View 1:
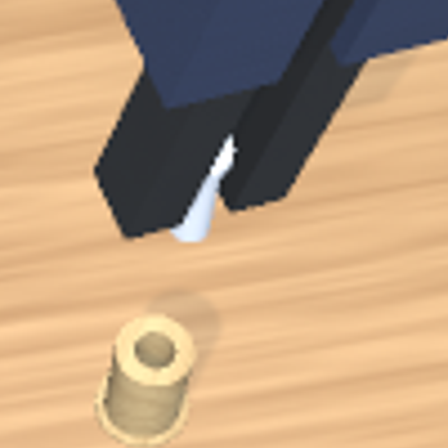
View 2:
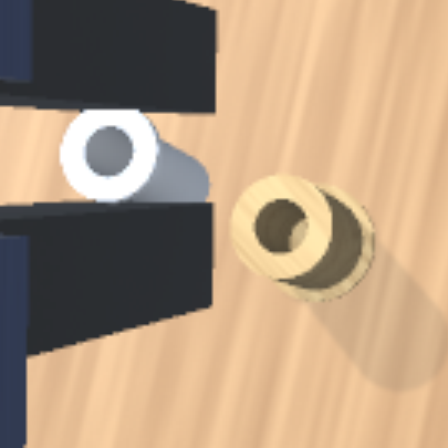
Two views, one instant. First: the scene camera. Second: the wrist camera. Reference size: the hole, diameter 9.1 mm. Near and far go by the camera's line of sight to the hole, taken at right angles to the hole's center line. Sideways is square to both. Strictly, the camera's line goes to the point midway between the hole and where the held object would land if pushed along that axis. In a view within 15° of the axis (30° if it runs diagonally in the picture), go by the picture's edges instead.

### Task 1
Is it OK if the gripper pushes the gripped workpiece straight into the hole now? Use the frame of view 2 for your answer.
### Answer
Not yet. Shift the gripped workpiece 0.7 mm toward the top of the picture. Then push it straight in.
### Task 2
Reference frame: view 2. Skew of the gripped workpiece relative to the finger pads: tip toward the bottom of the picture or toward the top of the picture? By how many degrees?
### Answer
Down, 9.0°
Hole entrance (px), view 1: (155, 350)
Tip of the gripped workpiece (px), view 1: (189, 224)
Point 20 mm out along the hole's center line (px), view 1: (165, 306)
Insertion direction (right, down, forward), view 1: [0.00, 0.40, 0.92]
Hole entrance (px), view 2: (281, 226)
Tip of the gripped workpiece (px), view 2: (179, 186)
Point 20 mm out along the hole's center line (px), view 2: (248, 211)
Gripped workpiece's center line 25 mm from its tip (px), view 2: (116, 155)
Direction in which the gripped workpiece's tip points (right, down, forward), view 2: [0.17, 0.15, 0.97]
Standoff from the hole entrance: 53.9 mm
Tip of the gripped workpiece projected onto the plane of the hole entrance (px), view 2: (280, 231)
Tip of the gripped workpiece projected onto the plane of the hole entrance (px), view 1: (158, 349)
